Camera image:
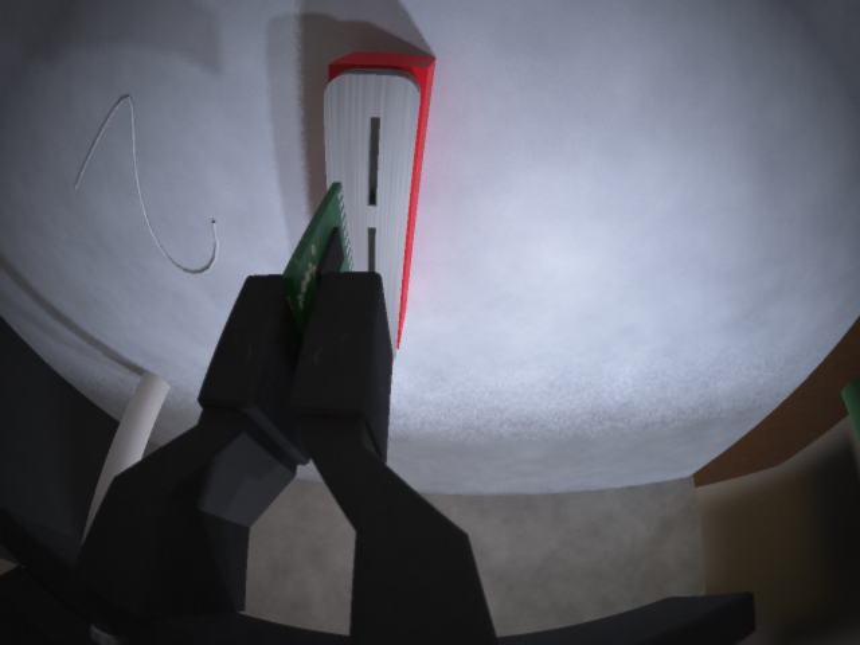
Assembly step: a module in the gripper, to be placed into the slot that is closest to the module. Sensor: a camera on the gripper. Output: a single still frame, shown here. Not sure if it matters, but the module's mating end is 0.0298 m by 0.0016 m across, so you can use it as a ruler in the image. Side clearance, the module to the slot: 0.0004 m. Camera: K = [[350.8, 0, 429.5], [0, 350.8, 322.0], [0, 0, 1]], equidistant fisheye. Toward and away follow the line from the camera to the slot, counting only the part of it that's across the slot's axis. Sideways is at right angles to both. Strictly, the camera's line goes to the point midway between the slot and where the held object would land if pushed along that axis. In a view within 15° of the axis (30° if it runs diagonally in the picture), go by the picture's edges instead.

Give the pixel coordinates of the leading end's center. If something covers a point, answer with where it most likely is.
(346, 247)
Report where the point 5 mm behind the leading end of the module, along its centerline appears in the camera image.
(342, 260)
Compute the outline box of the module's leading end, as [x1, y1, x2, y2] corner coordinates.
[333, 181, 359, 301]
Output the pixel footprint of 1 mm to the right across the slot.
3.2
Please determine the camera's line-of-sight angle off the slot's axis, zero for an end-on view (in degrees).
26
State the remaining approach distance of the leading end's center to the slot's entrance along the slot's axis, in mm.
43.7 mm
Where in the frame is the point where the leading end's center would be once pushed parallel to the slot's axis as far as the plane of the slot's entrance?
(373, 161)
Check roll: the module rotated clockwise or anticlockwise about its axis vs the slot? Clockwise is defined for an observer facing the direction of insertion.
anticlockwise
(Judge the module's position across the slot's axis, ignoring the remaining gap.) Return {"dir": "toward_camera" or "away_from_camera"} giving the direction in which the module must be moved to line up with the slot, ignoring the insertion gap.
{"dir": "away_from_camera"}
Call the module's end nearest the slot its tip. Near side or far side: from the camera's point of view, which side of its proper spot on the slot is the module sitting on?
Near side
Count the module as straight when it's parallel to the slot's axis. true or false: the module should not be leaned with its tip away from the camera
true
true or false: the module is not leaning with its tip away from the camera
false
